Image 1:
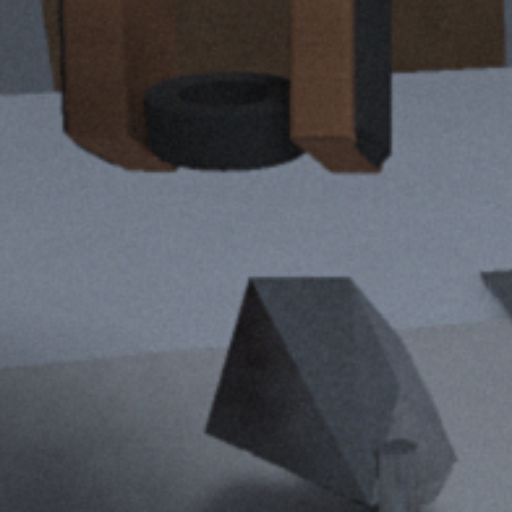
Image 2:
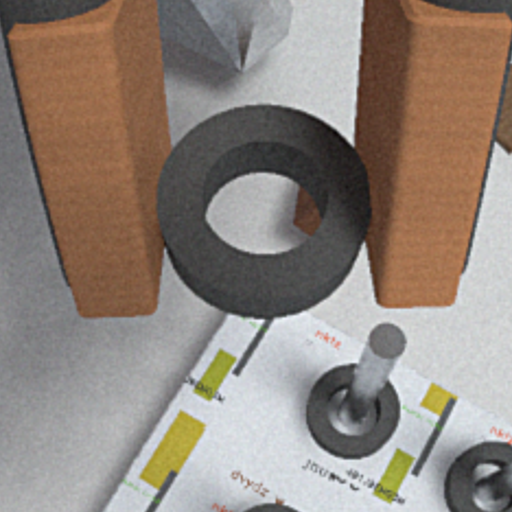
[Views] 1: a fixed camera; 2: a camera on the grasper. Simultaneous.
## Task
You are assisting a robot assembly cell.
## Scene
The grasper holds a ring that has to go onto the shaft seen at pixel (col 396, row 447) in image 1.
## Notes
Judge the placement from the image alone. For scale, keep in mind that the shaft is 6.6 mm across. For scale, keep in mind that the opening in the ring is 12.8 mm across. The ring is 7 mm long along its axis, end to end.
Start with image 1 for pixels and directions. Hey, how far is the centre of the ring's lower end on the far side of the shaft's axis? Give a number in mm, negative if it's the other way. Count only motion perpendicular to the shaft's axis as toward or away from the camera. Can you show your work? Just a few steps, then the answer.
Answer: Image 1: bottom at [230, 147], shaft at [396, 447]
Image 2: bottom at [262, 224], shaft at [387, 340]
Let g be the gap along the axis, d the offset away from image 1's camera, and s the offset to the right in image 1
s ≈ -20.4 mm
In image 1 it looks 42.0 mm out along the axis: 0.93 g + 0.37 d + 0.02 s = 42.0
In image 2 it looks -17.9 mm across the axis (right is positive): -0.67 d + 0.74 s = -17.9
Solving: g = 43.9 mm, d = 4.2 mm
So: 4.2
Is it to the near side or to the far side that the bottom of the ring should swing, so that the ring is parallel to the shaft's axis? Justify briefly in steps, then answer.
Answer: If it were straight, the ring would be seen about 78° from end-on
It's seen about 74° from end-on
Its top leans 78 - 74 = 4° to the near side, so its bottom points to the far side
So: Near side
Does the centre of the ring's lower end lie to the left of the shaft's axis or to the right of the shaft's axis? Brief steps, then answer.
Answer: Bottom at [230, 147], shaft at [396, 447]
Gap along the axis ≈ 43.9 mm
Pushed straight on, it lands at [261, 444]
Its miss has a component of 133.6 px left
Scale that way ≈ 6.56 px/mm
Offset = 133.6 / 6.56 = 20.4 mm
So: Left
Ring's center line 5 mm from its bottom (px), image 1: [227, 110]
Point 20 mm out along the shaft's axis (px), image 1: [388, 318]
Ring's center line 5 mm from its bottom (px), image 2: [264, 205]
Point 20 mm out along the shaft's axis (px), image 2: [408, 296]
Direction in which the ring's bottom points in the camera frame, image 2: [-0.09, 0.28, 0.96]
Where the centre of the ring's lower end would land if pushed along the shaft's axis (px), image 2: [264, 347]
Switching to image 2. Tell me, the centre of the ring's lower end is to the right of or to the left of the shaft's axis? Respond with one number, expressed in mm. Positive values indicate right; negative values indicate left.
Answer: -19.8
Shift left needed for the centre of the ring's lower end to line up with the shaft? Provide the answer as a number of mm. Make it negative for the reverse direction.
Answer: -19.8
